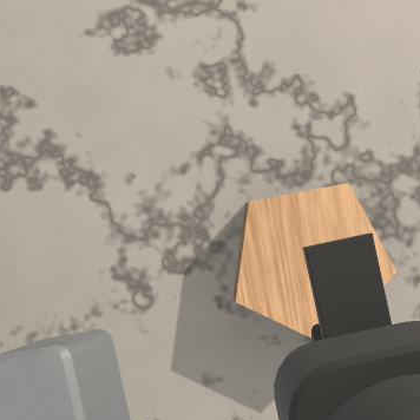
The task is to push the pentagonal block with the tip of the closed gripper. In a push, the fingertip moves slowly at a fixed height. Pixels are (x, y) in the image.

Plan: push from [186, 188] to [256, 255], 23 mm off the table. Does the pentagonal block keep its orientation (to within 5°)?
No
